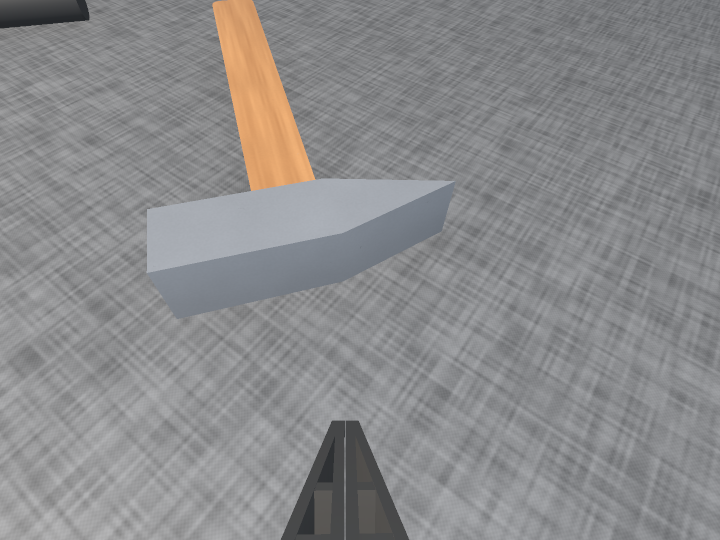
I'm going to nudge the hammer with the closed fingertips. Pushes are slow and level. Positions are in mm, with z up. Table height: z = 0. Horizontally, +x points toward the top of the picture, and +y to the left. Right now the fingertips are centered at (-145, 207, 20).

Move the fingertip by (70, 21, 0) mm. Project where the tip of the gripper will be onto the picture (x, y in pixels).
(284, 215)

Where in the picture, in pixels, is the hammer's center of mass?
(282, 220)

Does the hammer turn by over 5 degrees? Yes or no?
No

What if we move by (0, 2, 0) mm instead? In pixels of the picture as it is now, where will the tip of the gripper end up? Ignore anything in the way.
(338, 446)

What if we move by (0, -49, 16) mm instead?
(594, 428)

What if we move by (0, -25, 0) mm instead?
(455, 447)

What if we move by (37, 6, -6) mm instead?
(326, 317)
